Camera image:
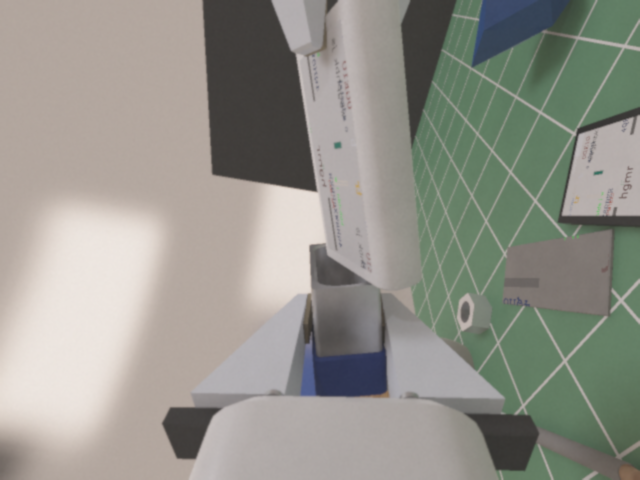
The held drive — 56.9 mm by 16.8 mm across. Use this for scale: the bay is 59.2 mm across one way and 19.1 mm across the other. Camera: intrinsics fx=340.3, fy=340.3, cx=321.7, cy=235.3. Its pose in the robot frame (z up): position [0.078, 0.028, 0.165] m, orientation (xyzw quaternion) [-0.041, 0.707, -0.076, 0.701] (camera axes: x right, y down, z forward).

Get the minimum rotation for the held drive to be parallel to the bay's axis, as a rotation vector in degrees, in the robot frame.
[5, -1, 2]
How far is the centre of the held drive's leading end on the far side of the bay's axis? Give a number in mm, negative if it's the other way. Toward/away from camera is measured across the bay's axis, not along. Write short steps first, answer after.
Tip at [367, 265], bay at [337, 260]
Gap along the axis ≈ 0.9 mm
Pushed straight in, it lands at [368, 267]
Its miss has a component of 9.0 px nearer to the camera
Scale that way ≈ 0.73 px/mm
Offset = 9.0 / 0.73 = 12.3 mm
Answer: -12.3
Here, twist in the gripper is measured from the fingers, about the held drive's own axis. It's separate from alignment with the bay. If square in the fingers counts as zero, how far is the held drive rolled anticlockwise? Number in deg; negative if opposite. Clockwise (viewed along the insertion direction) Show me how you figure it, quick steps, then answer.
Across its tip, its midline runs from [350, 270] to [384, 260]
Square in the fingers, that would run from [354, 271] to [380, 259]
So it's rolled about 19° clockwise
Answer: -19
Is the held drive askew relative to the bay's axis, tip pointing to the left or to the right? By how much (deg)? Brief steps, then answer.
Tip at [367, 265]
50 mm back along its center line: [351, 136]
If it were straight, that would be at [362, 135]
The difference has a component of 11.0 px to the left
At about 2.76 px/mm, that's 11.0 / 2.76 = 4.0 mm
Its tail end leans asin(4.0 / 50) = 5° that way, so its tip points to the right
Answer: right, 5 degrees
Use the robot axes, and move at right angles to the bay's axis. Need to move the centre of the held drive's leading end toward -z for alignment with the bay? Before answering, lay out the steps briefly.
Move to the right ≈ -12.5 mm, along [-0.10, -0.21, -0.97]
Move further from the camera ≈ 12.3 mm, along [0.96, -0.28, -0.04]
z: -12.5 × -0.97 + 12.3 × -0.04 = 11.6 mm
Answer: no
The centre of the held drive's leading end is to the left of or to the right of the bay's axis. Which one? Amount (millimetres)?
right, 12.5 mm
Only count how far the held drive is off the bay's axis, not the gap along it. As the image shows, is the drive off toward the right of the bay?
Yes
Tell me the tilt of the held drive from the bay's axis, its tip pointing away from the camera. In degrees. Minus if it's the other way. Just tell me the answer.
2
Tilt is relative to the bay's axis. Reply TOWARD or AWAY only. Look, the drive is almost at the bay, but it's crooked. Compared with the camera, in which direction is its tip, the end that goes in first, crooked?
AWAY
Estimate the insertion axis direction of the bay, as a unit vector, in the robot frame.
[0.27, 0.94, -0.23]
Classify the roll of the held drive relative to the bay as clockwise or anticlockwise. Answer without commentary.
anticlockwise
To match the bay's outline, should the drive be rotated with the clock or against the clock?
with
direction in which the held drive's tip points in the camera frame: [0.15, 0.96, 0.24]
